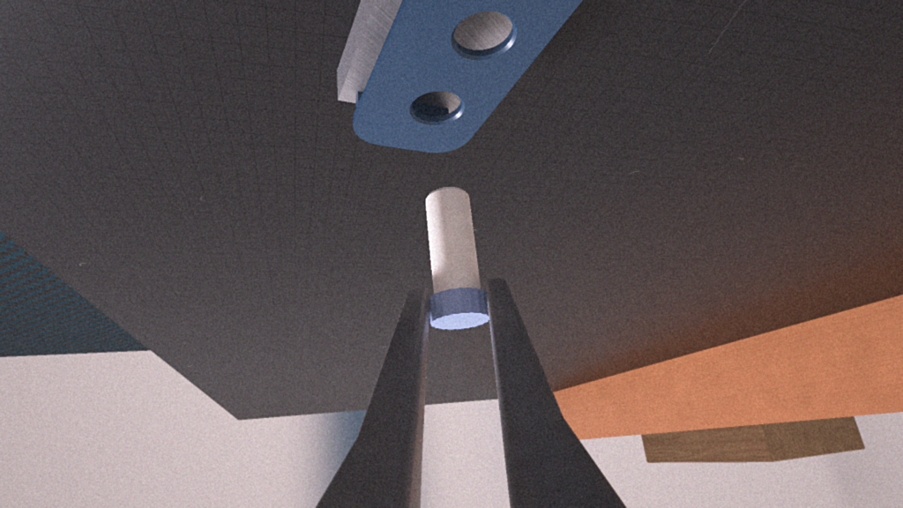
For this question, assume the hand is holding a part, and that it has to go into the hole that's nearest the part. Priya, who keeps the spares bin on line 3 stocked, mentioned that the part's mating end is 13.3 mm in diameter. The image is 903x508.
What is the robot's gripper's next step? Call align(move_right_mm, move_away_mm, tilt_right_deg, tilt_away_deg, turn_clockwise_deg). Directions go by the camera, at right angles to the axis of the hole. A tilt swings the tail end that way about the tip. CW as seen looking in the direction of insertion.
align(-0.2, -4.8, 0, 2, 0)
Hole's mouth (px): [437, 109]
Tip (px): [447, 196]
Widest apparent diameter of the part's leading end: 39 px
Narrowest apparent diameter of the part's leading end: 19 px
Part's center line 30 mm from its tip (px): [457, 289]
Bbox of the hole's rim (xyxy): [411, 93, 462, 123]
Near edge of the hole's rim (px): [435, 93]
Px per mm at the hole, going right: 3.2
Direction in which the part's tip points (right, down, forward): [-0.10, -0.92, 0.39]
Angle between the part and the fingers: 39 degrees
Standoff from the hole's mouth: 28.7 mm
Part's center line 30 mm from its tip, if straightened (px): [457, 290]
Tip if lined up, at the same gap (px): [445, 189]
